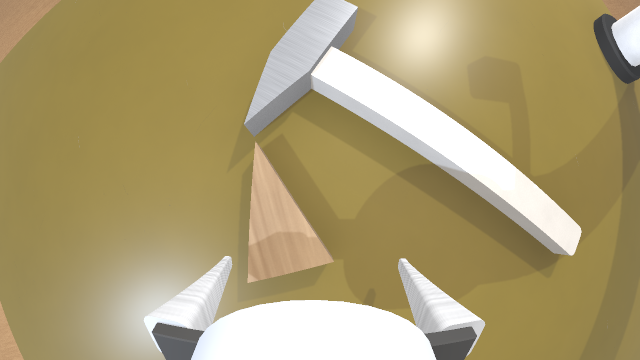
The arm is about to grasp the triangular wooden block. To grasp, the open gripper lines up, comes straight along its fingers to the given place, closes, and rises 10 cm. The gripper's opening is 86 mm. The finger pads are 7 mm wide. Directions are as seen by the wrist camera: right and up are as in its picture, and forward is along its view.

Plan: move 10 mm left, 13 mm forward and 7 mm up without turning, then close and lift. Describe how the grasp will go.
It's held firmly, and lifts cleanly.

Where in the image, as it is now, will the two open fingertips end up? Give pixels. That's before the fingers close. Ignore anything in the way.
(220, 242) and (374, 245)
